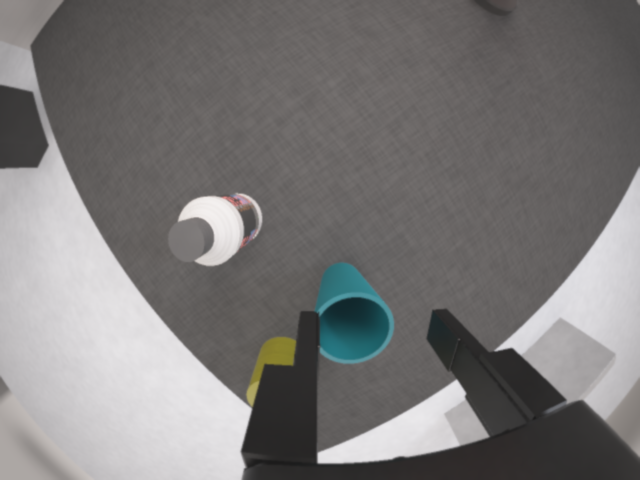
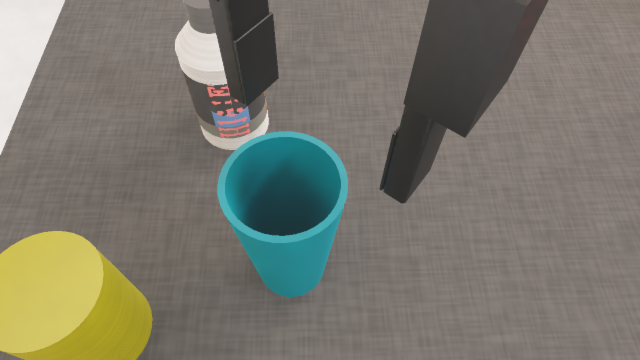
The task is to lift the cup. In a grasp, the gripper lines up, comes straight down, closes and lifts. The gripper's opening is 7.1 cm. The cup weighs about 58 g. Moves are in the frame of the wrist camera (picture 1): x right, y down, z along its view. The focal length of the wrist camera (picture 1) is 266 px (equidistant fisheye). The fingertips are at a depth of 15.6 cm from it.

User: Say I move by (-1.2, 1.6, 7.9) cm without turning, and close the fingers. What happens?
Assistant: It's held firmly, and lifts cleanly.

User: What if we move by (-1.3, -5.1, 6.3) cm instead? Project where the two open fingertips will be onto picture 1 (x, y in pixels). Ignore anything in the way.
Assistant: (303, 241) and (387, 243)

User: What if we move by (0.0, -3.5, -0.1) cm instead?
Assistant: (318, 270) and (432, 271)

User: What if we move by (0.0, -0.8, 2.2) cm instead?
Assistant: (319, 306) and (418, 305)

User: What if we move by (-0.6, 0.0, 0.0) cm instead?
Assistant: (309, 327) and (420, 325)
